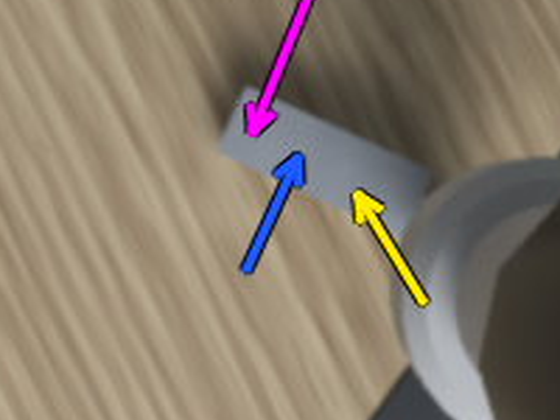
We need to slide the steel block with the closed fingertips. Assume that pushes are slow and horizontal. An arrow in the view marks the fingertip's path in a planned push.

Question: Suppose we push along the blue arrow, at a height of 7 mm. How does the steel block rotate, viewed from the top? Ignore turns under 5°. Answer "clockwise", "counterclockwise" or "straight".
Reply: clockwise
